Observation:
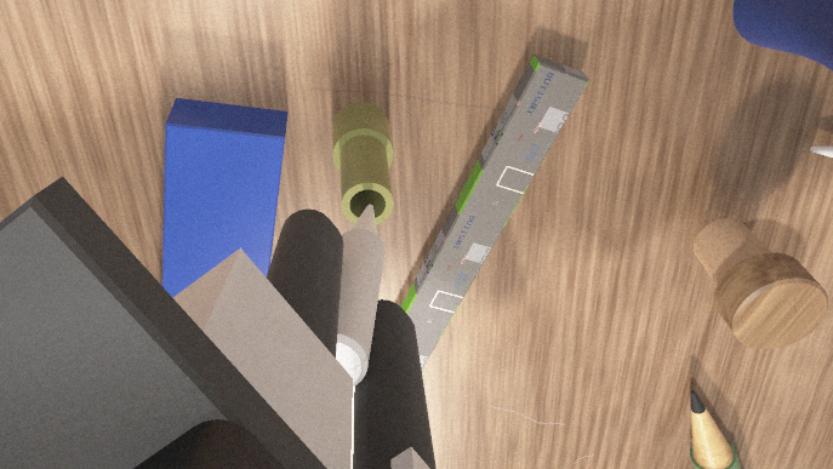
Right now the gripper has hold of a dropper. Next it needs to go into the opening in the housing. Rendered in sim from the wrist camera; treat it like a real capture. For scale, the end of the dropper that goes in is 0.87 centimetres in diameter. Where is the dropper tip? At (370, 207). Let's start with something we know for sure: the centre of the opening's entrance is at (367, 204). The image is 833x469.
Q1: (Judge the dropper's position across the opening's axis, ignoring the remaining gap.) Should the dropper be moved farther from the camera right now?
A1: No
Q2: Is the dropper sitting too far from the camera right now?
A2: Yes
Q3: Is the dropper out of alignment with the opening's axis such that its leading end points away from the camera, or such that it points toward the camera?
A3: Away
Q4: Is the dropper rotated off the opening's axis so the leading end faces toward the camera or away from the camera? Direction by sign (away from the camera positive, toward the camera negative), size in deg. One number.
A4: 12
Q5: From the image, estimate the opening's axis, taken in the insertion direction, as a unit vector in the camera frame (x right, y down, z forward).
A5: [-0.05, -0.51, 0.86]
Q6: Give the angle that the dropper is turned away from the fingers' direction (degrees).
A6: 7°
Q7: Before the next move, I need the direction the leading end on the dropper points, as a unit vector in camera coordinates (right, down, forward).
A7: [0.10, -0.33, 0.94]
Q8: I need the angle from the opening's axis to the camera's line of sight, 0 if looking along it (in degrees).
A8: 34°
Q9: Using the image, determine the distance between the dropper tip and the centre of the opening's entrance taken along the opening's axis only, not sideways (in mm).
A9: 0.4 mm
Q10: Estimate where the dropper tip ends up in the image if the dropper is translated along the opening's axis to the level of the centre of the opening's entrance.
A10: (370, 206)
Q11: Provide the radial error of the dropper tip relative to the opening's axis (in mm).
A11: 0.9 mm
